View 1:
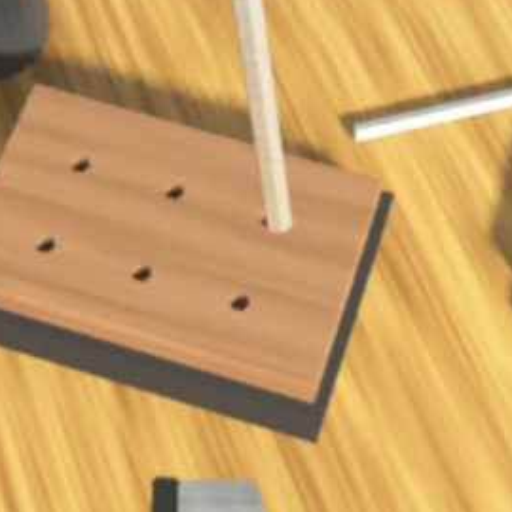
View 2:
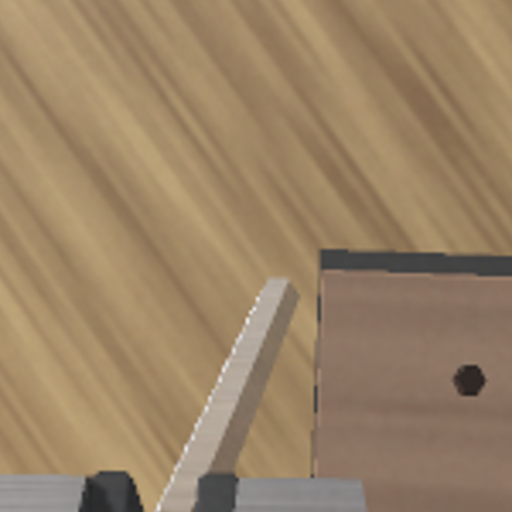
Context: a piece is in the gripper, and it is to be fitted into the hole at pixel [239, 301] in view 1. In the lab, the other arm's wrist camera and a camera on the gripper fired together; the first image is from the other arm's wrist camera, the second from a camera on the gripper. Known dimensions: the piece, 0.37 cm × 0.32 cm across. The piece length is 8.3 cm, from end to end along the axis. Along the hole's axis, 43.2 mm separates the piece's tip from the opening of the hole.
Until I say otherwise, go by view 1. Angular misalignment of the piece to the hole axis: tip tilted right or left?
right
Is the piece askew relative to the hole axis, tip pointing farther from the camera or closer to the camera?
closer
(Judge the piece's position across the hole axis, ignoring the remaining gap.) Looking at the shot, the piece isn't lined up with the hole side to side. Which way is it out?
Right
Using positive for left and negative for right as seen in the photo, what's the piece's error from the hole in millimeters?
-5.3 mm
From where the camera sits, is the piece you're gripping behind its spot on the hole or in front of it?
In front
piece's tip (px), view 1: [279, 225]
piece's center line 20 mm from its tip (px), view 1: [262, 106]
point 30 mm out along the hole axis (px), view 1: [244, 212]
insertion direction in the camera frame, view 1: [-0.01, 0.35, 0.94]
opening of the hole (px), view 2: [469, 380]
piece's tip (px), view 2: [279, 295]
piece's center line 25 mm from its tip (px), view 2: [247, 369]
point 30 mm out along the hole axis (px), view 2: [396, 389]
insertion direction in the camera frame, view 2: [0.23, -0.04, 0.97]
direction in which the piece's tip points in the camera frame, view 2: [-0.01, -0.28, 0.96]
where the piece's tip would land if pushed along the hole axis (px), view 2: [408, 302]
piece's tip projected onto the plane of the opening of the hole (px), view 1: [264, 354]
